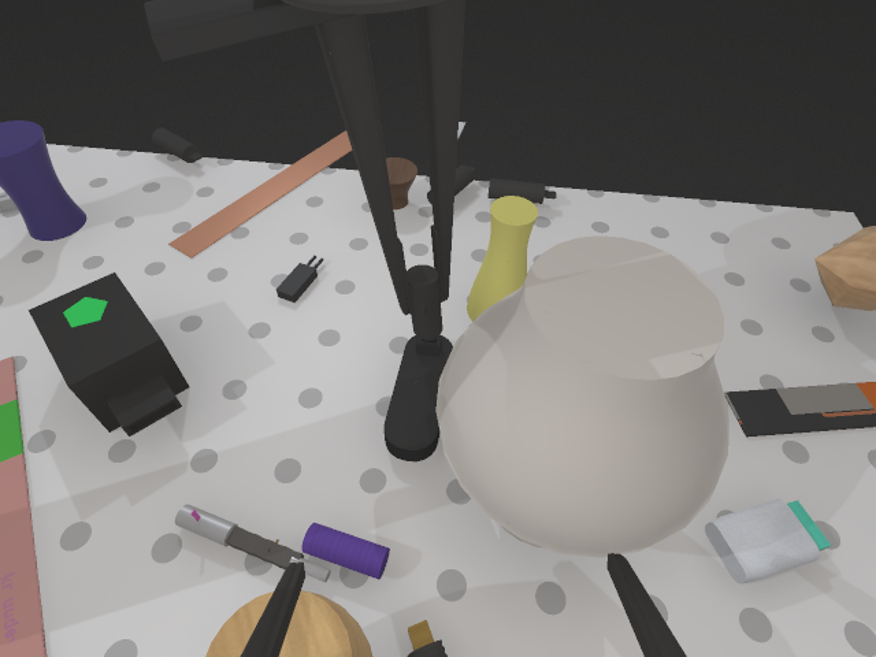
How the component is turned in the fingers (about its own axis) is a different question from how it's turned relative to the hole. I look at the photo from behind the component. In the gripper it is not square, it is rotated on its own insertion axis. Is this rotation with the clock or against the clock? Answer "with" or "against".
with
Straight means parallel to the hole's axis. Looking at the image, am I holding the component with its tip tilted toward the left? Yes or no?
No
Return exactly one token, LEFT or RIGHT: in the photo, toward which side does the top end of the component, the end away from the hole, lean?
LEFT
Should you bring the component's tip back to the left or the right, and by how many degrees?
The left, 5°
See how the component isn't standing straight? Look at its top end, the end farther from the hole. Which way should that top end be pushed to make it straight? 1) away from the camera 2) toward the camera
1
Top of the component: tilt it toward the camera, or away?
Away
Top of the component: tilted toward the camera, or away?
Toward
